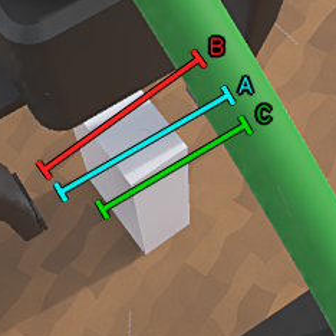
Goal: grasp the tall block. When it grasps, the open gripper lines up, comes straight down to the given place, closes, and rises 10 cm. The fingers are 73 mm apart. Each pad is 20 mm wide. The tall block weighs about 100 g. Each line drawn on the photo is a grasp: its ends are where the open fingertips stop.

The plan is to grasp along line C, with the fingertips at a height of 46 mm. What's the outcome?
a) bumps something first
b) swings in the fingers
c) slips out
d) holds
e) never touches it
d
